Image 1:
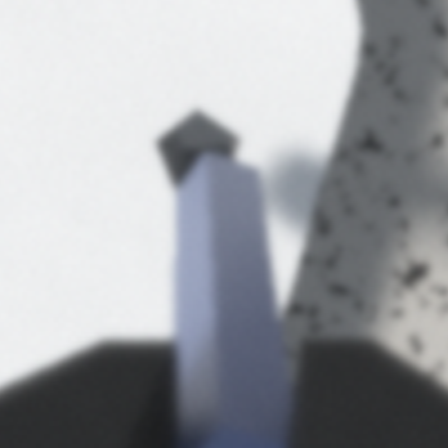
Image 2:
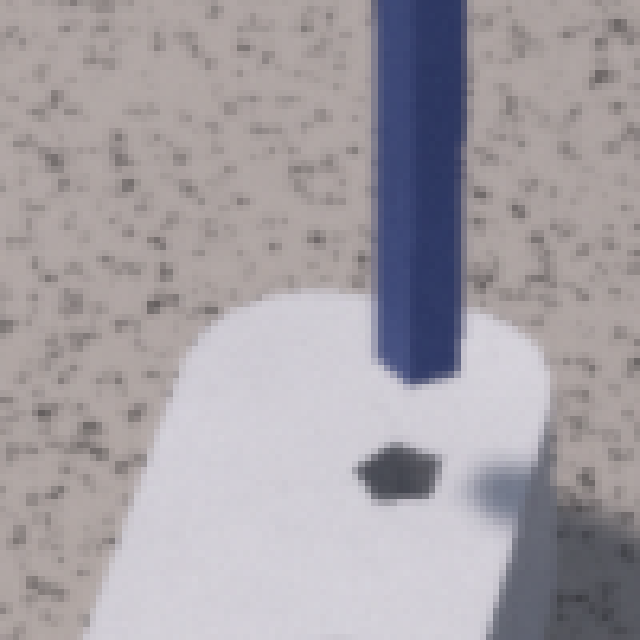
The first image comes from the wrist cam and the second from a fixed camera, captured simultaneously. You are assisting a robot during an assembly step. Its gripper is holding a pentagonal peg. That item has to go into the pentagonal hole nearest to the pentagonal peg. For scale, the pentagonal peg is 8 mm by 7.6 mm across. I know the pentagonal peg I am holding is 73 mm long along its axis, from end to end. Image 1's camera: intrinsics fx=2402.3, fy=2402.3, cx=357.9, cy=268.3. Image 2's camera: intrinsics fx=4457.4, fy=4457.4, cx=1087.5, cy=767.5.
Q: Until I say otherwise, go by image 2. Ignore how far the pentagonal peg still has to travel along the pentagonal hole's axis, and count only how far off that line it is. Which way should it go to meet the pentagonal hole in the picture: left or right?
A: Left

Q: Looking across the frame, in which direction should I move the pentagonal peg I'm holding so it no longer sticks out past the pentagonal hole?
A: To the left.
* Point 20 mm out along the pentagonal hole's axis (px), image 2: (388, 309)
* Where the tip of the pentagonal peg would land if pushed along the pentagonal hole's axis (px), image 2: (428, 477)
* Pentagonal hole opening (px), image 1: (198, 153)

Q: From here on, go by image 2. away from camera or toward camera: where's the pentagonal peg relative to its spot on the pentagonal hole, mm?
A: toward camera, 1 mm

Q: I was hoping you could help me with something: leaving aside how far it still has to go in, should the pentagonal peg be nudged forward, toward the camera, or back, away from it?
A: back
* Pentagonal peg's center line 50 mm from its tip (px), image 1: (234, 370)
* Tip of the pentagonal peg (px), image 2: (421, 357)

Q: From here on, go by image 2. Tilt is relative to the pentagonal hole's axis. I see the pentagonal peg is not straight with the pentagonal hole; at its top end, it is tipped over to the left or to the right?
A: It is tipped to the right.

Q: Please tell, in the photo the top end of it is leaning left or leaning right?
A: right

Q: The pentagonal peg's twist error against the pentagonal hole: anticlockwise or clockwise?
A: The twist error is anticlockwise.

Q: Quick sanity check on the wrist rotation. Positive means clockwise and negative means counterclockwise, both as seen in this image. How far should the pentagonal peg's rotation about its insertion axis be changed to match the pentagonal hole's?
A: 16°
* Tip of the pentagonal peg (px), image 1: (221, 195)

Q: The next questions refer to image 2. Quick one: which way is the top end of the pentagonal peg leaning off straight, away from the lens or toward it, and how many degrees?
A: Toward the lens, 2°
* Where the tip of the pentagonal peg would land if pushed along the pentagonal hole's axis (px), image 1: (226, 162)
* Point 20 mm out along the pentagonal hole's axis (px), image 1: (189, 197)
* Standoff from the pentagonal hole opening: 15 mm
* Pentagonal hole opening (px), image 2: (399, 473)

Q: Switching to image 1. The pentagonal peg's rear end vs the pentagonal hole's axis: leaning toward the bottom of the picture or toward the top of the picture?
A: Down

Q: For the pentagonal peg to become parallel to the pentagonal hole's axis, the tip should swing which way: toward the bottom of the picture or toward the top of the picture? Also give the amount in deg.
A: Down, 2°

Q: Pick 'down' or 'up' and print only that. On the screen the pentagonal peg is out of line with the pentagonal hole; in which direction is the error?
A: down
